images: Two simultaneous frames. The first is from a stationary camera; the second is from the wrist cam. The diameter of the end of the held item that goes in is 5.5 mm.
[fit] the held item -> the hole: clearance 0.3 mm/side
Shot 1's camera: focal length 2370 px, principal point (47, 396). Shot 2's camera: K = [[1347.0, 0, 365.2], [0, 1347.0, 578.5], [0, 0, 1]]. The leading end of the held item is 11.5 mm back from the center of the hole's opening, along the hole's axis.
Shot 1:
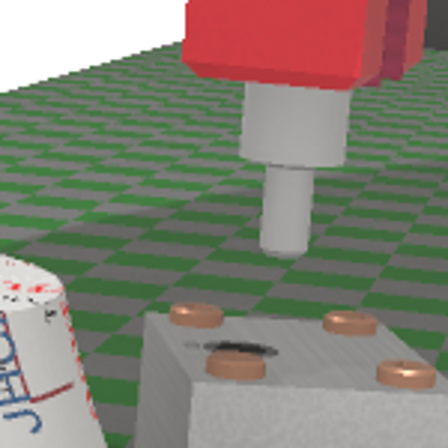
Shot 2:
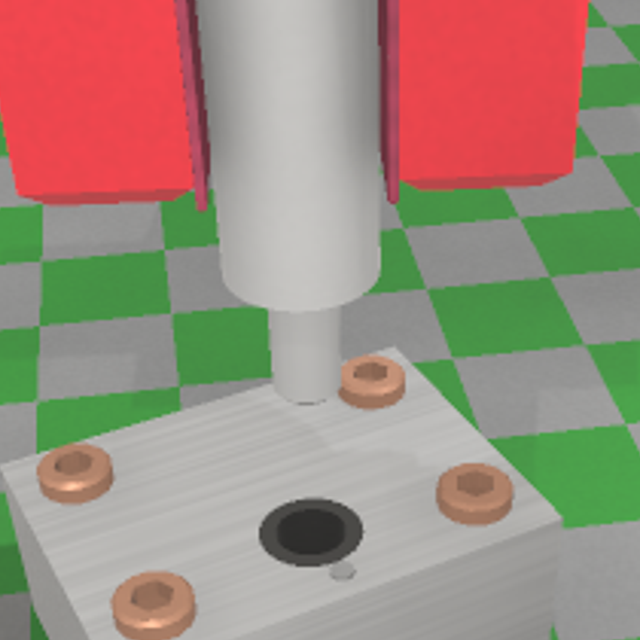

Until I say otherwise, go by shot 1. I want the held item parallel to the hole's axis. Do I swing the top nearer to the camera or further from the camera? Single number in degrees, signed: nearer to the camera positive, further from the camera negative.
0.0
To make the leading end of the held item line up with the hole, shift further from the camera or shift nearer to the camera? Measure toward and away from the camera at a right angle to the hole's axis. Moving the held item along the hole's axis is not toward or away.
Further
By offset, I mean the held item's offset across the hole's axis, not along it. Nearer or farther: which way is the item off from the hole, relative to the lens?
Nearer
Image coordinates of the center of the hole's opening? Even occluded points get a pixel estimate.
(241, 349)
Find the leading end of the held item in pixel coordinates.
(282, 255)
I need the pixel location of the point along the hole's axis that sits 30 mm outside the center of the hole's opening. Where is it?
(264, 90)
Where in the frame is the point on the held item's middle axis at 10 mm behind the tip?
(290, 168)
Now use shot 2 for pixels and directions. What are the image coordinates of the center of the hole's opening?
(311, 532)
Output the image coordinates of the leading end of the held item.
(307, 391)
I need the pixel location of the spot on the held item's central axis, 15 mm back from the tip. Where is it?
(298, 221)
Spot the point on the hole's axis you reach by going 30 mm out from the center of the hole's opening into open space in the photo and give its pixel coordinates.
(293, 202)
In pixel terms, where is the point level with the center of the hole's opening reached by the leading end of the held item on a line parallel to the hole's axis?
(313, 502)
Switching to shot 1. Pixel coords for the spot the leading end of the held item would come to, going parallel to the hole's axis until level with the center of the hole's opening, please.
(273, 354)
